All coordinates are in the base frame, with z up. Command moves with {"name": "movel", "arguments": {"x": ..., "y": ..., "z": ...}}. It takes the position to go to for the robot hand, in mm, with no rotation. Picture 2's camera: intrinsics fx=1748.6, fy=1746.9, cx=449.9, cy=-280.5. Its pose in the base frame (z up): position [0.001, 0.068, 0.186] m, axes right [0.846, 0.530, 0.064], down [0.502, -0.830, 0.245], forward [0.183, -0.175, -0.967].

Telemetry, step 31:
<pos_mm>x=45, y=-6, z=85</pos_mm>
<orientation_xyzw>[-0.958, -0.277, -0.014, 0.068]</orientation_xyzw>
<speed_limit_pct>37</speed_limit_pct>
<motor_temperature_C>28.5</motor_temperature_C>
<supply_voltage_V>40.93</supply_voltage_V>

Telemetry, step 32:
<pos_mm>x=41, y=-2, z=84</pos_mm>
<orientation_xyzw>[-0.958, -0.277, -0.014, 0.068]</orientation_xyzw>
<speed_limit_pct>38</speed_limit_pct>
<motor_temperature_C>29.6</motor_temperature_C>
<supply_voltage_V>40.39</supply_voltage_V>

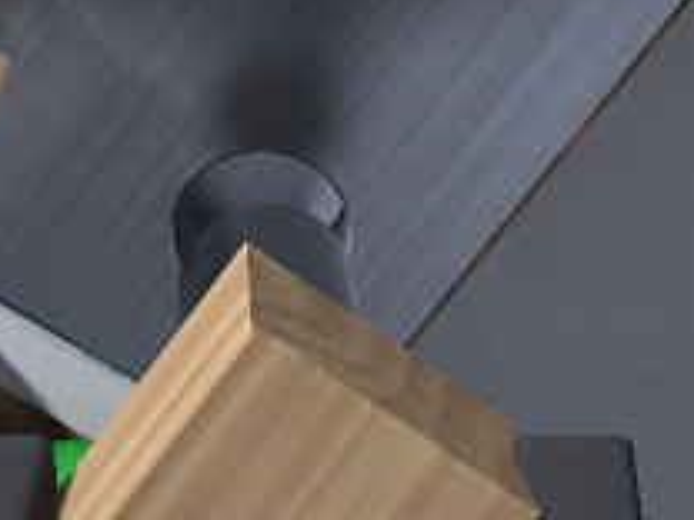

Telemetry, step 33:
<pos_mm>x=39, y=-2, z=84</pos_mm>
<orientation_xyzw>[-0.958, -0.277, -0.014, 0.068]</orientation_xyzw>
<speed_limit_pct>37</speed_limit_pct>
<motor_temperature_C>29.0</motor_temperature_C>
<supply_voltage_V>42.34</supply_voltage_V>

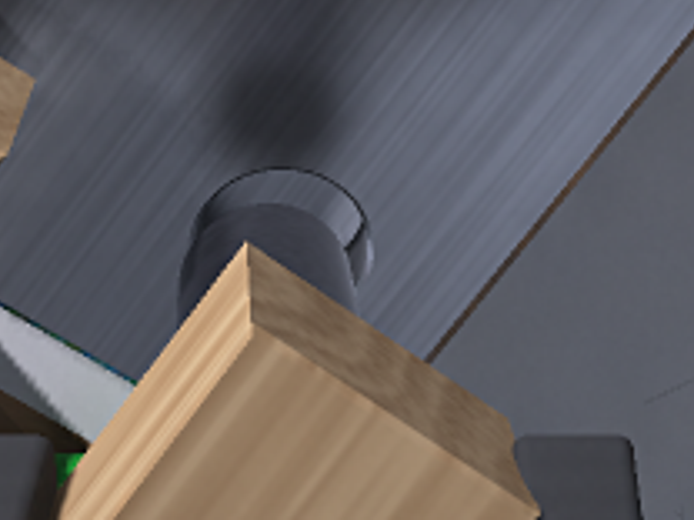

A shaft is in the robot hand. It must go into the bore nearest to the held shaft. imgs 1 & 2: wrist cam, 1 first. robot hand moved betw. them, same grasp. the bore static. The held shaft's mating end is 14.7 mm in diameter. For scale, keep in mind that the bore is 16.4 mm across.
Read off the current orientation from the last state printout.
[-0.958, -0.277, -0.014, 0.068]
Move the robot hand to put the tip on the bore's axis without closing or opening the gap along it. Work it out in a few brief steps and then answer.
Now at x=39, y=-2, z=84
Move by x=4, y=-5, z=0
x: 39 + 4 = 43
y: -2 - 5 = -7
z: 84 + 0 = 84
So: {"name": "movel", "arguments": {"x": 43, "y": -7, "z": 84}}
